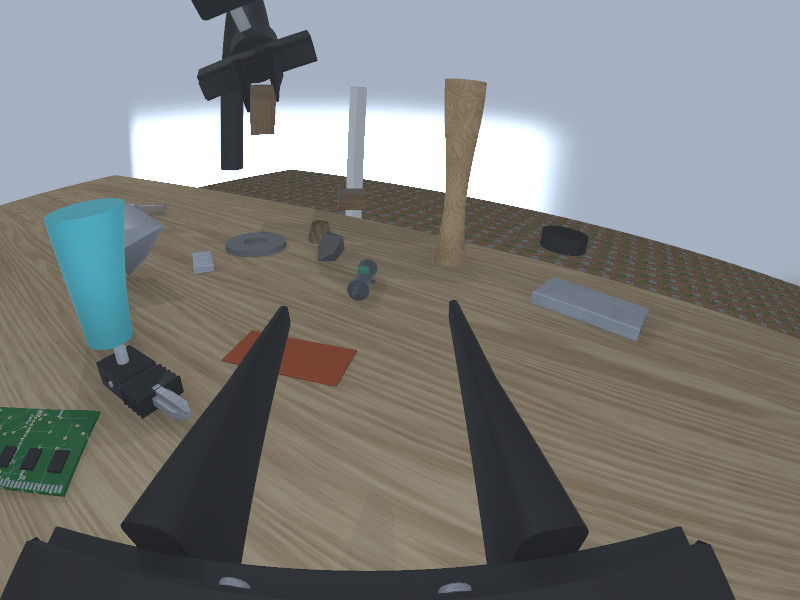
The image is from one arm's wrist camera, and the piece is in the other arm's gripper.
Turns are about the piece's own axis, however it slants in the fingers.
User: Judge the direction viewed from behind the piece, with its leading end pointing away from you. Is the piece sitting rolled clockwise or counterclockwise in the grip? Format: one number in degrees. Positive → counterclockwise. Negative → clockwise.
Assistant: 20.8

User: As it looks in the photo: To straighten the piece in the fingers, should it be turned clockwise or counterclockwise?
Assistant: counterclockwise

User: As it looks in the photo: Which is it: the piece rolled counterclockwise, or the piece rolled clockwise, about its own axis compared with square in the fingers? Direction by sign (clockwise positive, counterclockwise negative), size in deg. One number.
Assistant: 20.8

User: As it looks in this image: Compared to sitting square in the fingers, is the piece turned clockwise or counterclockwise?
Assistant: clockwise
